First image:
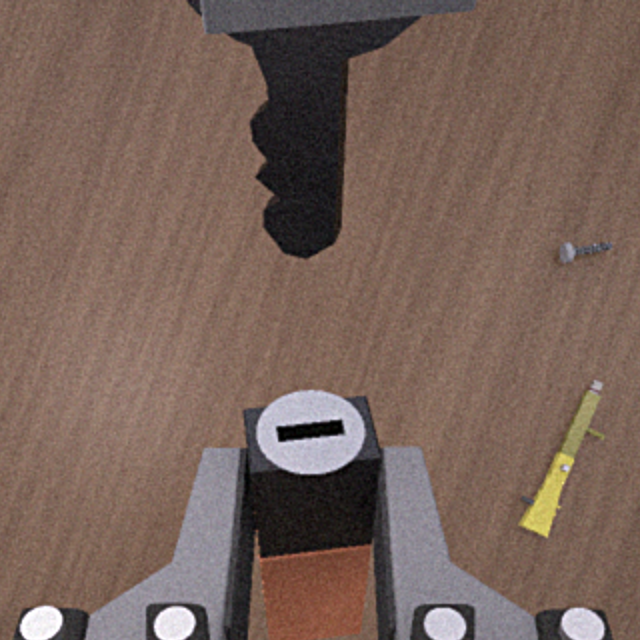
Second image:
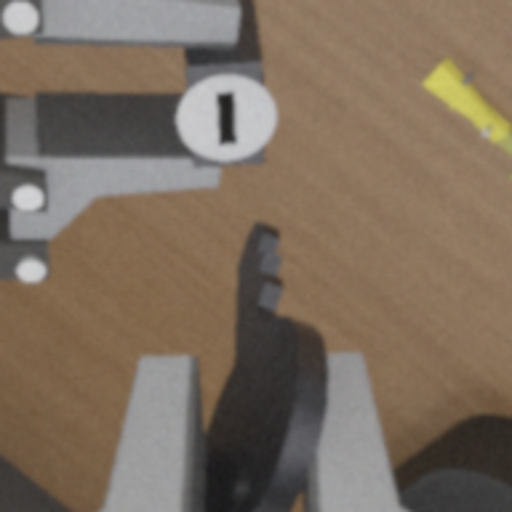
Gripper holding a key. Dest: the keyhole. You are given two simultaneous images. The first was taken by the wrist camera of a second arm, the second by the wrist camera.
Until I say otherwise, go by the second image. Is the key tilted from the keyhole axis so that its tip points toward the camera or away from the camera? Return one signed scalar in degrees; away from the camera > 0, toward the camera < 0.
+1
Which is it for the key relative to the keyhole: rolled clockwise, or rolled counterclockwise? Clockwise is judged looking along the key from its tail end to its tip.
Clockwise
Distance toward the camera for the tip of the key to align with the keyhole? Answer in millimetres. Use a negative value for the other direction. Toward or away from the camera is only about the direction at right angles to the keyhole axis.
-1
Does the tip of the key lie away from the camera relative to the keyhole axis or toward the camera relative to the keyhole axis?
Toward
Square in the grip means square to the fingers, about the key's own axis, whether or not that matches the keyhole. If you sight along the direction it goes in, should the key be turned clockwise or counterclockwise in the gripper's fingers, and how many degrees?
Counterclockwise, 27 degrees
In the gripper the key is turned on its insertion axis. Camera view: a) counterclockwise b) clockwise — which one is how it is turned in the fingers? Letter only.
b
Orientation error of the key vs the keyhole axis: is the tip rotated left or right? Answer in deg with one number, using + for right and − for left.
+5
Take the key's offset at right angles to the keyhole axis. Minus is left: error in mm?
3 mm
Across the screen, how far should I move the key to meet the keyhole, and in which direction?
3 mm to the left
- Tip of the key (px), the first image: [298, 249]
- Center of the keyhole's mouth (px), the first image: [310, 430]
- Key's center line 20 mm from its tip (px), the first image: [296, 68]
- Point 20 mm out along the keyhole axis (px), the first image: [310, 319]
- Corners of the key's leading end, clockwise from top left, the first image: [291, 239], [313, 245], [306, 259], [283, 254]
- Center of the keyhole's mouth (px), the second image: [226, 119]
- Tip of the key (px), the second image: [260, 230]
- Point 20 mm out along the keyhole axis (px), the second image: [233, 202]
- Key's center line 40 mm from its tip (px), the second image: [256, 474]
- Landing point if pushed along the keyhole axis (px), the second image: [247, 113]
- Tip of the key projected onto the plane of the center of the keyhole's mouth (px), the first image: [301, 414]
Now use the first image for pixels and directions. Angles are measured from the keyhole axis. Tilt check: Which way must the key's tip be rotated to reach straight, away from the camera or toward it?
The tip must be rotated 5° toward the camera.
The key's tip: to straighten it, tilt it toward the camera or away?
Toward, by 5°.
